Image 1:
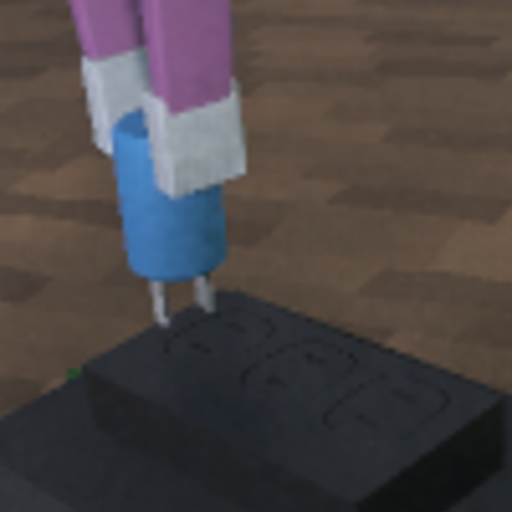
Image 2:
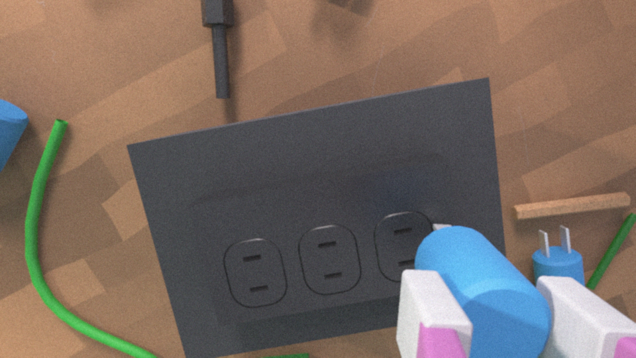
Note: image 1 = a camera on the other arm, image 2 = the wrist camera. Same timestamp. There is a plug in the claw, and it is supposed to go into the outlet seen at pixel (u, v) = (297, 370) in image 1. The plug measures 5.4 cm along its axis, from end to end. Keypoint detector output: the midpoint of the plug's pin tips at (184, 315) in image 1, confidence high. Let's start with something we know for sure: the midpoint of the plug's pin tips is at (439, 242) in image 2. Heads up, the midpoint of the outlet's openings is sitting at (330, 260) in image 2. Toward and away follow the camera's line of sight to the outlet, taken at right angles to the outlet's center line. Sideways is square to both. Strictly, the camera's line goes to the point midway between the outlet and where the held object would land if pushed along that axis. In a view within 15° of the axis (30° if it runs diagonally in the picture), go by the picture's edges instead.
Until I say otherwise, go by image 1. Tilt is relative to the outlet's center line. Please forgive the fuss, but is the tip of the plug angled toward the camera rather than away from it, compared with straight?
No
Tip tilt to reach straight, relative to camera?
2° toward the camera.
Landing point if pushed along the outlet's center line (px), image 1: (186, 326)
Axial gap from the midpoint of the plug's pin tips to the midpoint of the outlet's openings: 3 mm
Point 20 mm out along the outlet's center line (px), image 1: (288, 299)
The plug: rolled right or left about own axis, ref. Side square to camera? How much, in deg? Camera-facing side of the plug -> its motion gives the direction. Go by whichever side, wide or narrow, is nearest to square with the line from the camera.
Can't tell exactly from this view: probably between 7° left and 33° right. A closer look or another angle would help.
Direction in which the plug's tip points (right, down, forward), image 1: [0.07, 0.83, 0.56]
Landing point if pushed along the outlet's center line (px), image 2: (436, 239)
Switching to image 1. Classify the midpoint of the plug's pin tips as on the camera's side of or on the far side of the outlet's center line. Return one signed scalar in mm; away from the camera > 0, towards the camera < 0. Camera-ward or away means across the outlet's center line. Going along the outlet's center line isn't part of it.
+31
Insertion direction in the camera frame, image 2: [-0.01, -0.19, 0.98]
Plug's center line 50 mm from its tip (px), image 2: (492, 321)
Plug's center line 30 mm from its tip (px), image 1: (173, 212)
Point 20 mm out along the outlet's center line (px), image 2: (332, 284)
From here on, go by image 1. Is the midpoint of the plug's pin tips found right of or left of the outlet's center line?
Left
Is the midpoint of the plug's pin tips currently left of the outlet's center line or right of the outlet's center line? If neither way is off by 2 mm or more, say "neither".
Left
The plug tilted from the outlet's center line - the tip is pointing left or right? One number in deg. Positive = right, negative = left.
-3
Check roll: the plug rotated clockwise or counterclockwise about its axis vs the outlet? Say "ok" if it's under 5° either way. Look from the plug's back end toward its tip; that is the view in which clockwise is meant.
Clockwise
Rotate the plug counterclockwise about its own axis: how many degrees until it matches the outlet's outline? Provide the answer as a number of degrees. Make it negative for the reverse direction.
+13
